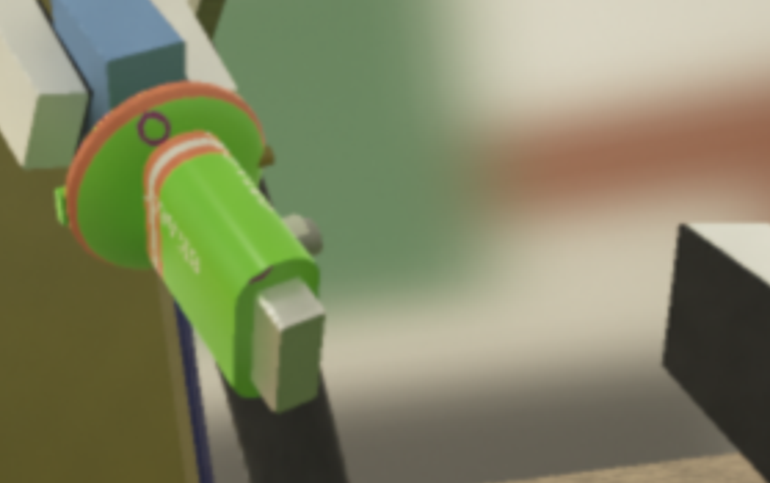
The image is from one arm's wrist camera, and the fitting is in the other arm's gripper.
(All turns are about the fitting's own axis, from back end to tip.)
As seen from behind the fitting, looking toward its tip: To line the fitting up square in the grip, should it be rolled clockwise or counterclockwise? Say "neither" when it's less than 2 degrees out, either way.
counterclockwise
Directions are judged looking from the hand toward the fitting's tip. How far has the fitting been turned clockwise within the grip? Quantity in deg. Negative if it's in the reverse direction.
+16
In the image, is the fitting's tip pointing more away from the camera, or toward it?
toward
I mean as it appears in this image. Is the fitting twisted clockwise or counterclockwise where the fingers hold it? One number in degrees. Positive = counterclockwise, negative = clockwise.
+16
